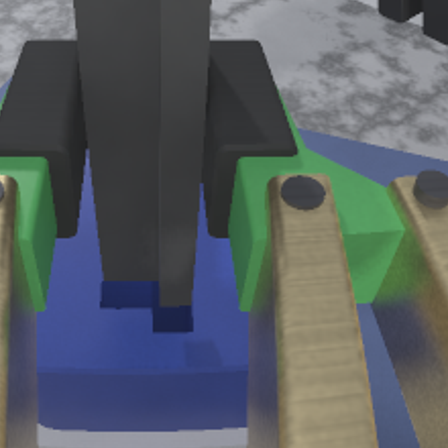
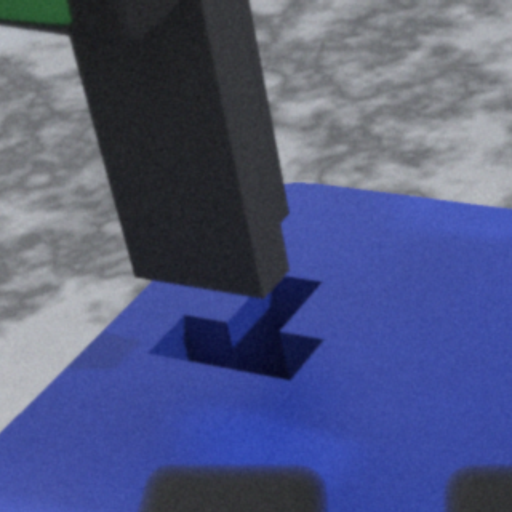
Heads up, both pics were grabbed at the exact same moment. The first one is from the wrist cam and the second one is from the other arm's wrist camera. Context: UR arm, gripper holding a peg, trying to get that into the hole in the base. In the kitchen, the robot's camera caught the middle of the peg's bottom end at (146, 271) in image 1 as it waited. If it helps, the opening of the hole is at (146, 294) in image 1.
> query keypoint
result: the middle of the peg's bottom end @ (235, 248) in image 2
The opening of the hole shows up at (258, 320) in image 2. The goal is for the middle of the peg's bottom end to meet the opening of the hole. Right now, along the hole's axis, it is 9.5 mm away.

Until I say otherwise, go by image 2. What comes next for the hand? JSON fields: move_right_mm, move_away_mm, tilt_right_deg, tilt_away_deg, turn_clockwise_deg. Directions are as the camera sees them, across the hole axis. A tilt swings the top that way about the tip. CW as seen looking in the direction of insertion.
{"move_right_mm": 0.8, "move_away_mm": -0.2, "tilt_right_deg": 0, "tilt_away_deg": 0, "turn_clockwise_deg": 0}
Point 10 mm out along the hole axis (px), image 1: (145, 266)
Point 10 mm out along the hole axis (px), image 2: (242, 244)
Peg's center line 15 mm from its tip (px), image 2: (208, 123)
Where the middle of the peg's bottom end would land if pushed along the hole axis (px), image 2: (251, 321)
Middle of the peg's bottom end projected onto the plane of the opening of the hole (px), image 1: (147, 297)
